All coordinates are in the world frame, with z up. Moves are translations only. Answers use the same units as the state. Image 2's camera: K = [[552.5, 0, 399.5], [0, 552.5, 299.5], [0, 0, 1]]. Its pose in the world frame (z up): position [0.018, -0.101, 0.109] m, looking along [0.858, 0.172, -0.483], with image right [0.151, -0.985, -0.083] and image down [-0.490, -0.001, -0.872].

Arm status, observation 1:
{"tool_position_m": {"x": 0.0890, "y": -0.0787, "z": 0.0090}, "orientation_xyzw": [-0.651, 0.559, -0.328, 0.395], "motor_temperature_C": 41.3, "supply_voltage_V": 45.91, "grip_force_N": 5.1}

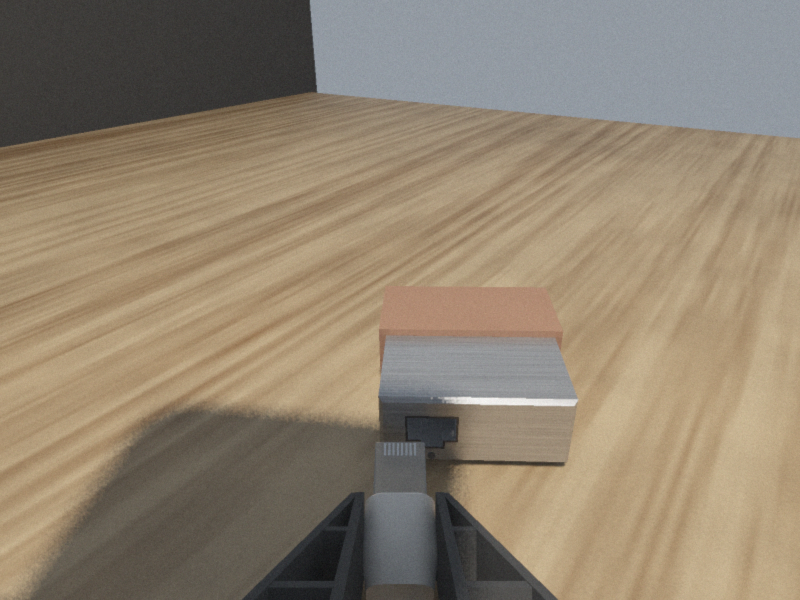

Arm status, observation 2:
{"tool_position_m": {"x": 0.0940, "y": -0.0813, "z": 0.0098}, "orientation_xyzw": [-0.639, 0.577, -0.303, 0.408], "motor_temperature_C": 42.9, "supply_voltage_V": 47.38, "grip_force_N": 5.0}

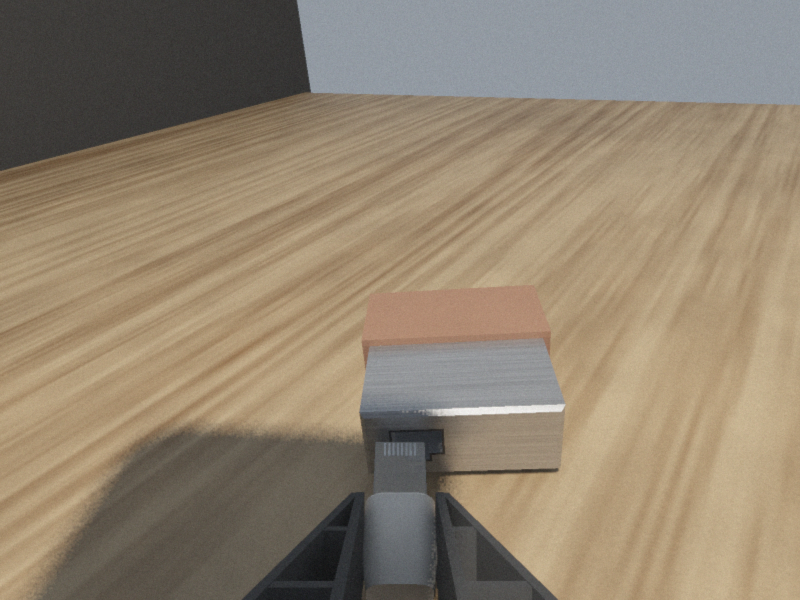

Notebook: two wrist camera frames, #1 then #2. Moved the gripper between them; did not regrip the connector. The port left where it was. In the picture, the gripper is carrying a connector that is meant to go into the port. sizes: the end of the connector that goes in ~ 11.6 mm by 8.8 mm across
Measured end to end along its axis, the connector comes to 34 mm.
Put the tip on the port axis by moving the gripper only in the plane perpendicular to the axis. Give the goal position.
{"x": 0.0945, "y": -0.0854, "z": 0.0099}
